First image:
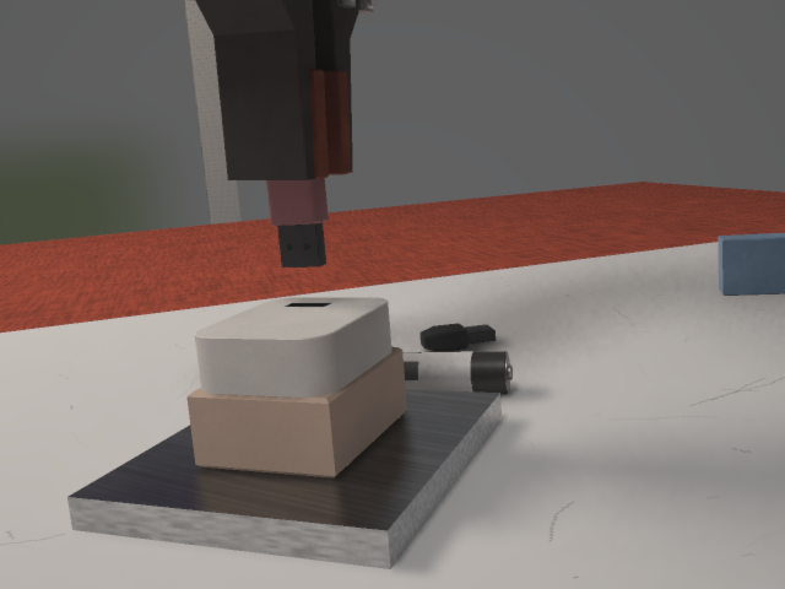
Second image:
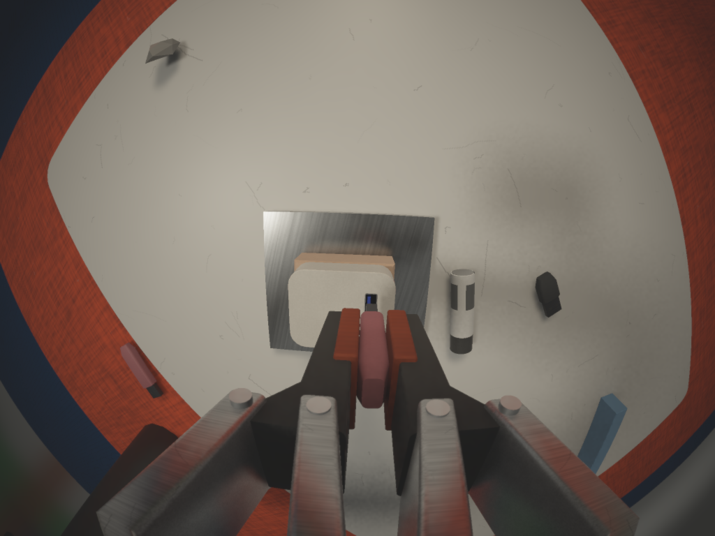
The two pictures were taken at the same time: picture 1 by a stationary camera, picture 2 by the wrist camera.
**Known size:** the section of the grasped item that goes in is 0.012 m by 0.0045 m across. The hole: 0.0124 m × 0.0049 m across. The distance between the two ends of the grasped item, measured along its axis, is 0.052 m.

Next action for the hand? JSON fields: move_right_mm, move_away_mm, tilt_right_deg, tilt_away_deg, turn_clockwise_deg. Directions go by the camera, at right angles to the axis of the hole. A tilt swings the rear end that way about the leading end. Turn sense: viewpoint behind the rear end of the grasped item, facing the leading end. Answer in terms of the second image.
{"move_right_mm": 0.0, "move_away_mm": 0.0, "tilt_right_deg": 0, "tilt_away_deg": 0, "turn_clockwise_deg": 0}
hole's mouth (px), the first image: [308, 304]
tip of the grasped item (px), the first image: [304, 266]
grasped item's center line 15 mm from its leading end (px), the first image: [298, 212]
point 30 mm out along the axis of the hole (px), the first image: [297, 197]
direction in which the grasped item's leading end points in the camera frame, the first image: [0.08, 0.98, 0.19]
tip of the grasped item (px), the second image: [370, 317]
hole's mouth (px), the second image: [370, 307]
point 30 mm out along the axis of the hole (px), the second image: [371, 338]
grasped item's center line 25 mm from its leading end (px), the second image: [371, 346]
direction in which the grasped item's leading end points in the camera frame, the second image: [0.03, -0.24, 0.97]
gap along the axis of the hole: 11.0 mm
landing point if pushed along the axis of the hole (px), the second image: [370, 307]
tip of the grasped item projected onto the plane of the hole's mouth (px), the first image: [308, 304]
